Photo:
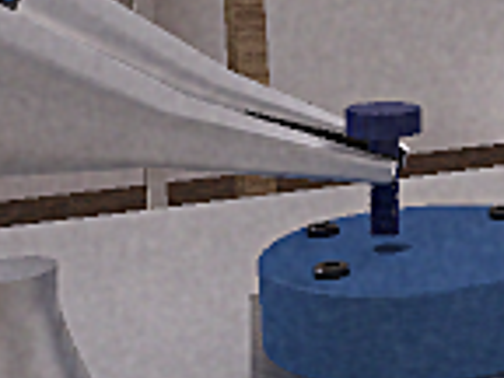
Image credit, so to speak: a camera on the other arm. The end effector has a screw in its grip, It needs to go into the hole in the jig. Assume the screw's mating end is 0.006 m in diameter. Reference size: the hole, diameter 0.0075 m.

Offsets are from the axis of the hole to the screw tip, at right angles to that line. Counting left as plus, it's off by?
1 mm
